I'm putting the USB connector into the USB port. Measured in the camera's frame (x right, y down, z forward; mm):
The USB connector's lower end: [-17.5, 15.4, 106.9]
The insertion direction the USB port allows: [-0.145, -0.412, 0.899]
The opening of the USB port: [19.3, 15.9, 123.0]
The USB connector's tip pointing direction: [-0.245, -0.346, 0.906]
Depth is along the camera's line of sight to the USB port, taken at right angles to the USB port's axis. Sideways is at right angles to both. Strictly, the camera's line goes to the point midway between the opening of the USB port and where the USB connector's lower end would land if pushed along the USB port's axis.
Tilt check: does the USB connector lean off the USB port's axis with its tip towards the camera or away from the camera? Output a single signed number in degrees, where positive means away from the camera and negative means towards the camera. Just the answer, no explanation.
+2.1
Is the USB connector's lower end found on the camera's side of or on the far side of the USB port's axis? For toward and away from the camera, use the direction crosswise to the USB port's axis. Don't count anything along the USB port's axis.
Camera's side
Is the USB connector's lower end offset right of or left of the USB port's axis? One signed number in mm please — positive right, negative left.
-35.8
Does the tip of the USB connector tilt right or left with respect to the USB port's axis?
Left
